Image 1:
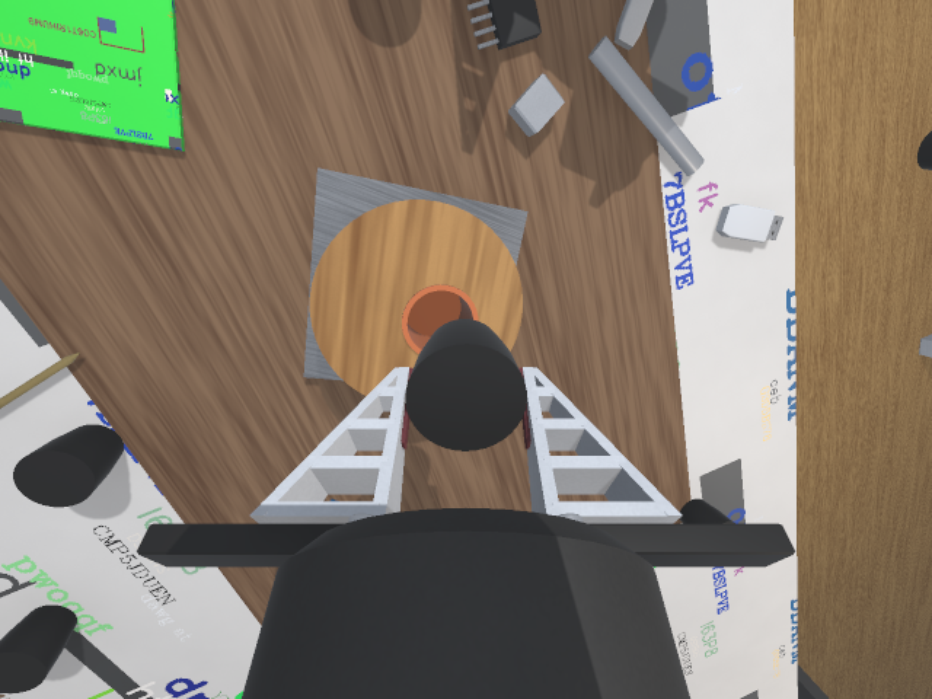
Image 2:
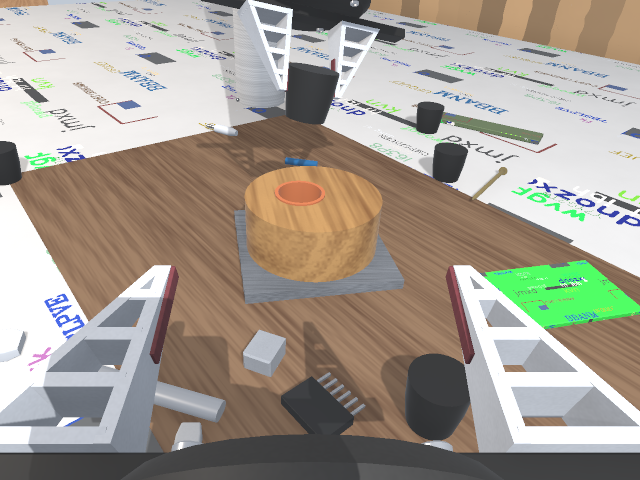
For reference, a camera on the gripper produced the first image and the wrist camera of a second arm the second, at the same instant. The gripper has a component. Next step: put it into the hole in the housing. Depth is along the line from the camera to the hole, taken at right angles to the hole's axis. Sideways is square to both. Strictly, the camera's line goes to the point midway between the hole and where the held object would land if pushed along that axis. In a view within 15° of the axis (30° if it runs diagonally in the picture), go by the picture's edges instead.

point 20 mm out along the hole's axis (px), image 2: [300, 165]
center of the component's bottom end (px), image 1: [464, 355]
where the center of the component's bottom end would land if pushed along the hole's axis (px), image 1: [440, 314]
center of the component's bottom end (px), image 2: [304, 118]
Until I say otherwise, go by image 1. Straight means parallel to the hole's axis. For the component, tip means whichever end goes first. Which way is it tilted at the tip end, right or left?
right
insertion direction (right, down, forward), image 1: [-0.20, -0.33, 0.92]
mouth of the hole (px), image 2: [300, 192]
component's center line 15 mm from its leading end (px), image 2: [309, 93]
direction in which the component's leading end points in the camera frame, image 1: [-0.02, -0.38, 0.93]
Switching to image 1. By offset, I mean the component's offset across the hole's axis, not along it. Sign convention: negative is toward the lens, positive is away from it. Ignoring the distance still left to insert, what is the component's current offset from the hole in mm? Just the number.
-3.7
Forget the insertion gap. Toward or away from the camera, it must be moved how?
Away from the camera
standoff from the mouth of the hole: 53.4 mm
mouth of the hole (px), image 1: [440, 323]
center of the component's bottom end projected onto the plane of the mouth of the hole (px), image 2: [302, 194]
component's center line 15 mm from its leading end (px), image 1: [465, 375]
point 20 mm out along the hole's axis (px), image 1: [448, 336]
